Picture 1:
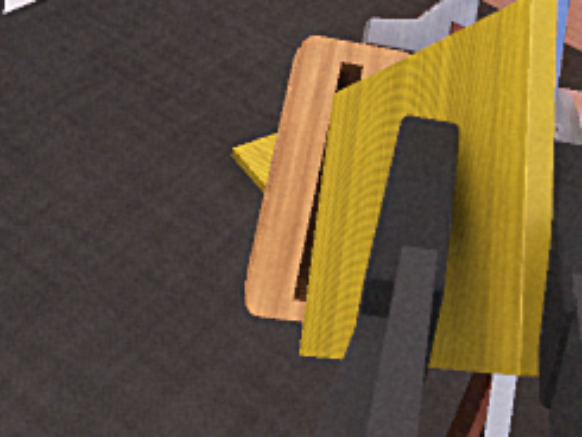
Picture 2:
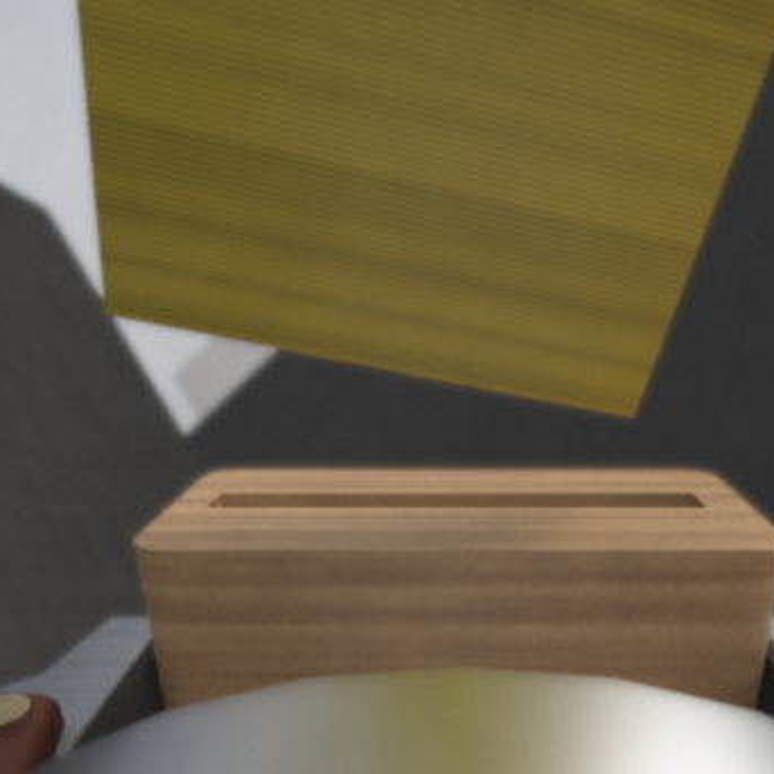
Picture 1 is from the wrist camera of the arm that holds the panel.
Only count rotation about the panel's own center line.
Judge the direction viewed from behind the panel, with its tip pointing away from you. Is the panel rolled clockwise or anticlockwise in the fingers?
Anticlockwise

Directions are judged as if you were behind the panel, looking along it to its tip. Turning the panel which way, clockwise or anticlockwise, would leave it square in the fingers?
Clockwise

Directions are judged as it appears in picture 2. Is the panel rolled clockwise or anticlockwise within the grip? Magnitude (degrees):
Anticlockwise, 6.4°

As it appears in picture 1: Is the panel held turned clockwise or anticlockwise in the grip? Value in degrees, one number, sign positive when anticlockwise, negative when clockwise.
6.4

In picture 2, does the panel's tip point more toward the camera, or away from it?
Away
